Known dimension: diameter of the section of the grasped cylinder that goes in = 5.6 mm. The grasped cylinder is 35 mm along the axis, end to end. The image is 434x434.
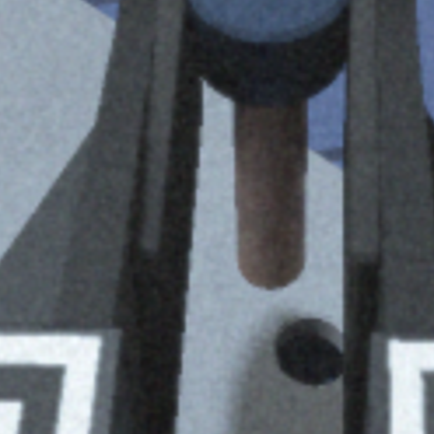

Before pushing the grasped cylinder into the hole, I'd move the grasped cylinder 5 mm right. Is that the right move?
No. Tilt the grasped cylinder's rear end 5 degrees right and 5 degrees farther from the camera, pivoting on its leading end. Then make that move, and push it straight in.

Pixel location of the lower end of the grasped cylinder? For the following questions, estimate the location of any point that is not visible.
[271, 258]

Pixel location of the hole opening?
[313, 349]

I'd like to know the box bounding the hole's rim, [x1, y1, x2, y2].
[276, 315, 350, 383]

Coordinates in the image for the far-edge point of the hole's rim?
[318, 316]

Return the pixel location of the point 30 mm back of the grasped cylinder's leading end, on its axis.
[269, 19]

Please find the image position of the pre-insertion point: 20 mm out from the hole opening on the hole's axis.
[340, 196]

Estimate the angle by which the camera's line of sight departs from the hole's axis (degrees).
34 degrees

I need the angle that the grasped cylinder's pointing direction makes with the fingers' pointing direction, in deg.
90 degrees

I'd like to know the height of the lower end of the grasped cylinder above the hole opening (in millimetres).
11 mm

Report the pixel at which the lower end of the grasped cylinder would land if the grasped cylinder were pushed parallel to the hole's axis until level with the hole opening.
[259, 336]

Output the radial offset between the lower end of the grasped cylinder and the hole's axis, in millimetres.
5 mm
